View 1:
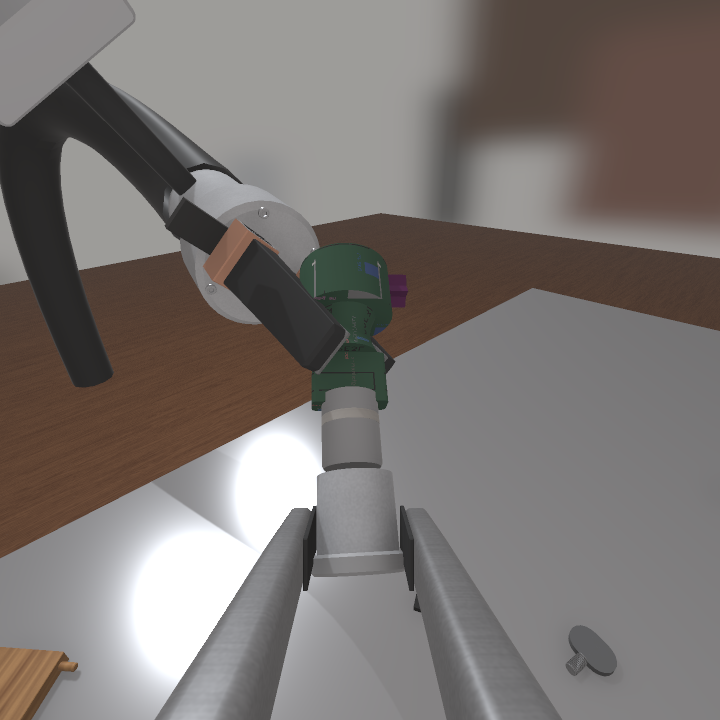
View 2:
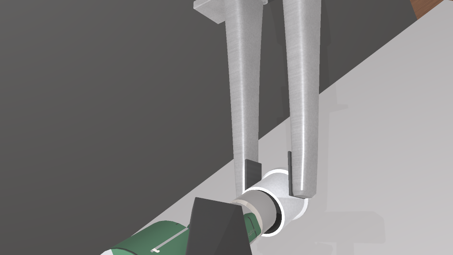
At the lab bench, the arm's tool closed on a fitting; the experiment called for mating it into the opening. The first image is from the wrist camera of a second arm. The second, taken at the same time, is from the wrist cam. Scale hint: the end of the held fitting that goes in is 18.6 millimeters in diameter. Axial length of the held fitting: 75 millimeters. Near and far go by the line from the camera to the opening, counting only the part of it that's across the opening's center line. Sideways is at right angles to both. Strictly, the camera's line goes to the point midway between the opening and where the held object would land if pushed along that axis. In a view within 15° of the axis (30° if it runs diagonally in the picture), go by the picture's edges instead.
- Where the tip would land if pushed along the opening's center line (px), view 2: (260, 207)
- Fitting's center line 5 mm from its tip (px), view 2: (252, 213)
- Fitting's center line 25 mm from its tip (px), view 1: (349, 392)
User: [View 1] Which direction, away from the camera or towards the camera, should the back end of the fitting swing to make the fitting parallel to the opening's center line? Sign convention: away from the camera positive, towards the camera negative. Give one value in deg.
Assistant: 0
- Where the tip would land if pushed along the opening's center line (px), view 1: (352, 474)
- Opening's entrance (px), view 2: (260, 211)
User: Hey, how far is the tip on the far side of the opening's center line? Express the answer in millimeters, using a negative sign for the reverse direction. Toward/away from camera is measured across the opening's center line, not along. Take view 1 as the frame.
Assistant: -2
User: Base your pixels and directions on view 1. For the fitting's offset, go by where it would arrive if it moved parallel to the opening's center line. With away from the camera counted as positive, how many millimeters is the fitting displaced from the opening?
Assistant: -2 mm
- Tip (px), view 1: (352, 468)
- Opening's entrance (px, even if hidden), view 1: (354, 475)
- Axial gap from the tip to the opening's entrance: 2 mm
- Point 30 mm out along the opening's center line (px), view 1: (350, 386)
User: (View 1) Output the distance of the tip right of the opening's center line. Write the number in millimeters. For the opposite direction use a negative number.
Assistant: -1
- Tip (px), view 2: (258, 209)
